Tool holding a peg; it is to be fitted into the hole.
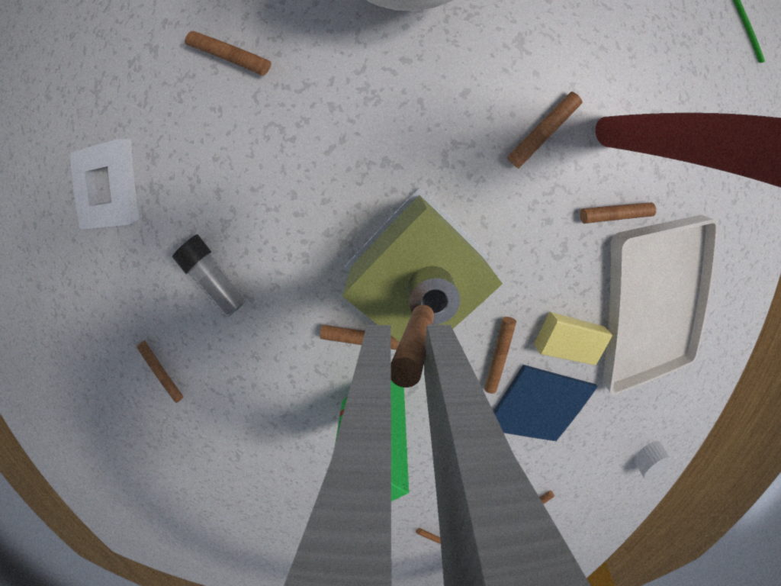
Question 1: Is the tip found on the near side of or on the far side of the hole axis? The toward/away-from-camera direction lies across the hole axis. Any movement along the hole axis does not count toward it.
far side

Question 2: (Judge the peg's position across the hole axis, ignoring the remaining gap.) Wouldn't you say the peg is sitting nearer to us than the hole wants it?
No

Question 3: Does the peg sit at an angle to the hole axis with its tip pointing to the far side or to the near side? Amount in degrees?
13° to the far side

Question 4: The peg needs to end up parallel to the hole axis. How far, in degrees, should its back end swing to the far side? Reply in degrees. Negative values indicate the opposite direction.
13

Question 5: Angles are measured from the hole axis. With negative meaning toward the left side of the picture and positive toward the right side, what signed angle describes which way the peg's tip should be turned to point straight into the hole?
-7°

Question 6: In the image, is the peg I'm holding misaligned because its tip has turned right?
Yes

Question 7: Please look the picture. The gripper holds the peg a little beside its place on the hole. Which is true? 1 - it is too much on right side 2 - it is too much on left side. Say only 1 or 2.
2

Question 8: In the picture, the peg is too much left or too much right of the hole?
Too much left

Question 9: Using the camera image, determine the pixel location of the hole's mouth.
(434, 302)

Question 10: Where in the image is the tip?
(423, 315)

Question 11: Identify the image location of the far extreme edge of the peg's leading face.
(424, 325)

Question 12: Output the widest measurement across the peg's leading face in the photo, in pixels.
22

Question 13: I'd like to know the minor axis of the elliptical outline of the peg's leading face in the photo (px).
21

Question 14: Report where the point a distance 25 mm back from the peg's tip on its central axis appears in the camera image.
(416, 336)

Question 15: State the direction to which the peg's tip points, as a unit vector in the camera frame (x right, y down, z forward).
[0.18, -0.22, 0.96]

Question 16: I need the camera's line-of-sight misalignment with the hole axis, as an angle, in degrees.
27

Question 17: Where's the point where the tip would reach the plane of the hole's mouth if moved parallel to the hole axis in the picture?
(422, 312)

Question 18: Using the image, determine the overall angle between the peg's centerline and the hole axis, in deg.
15
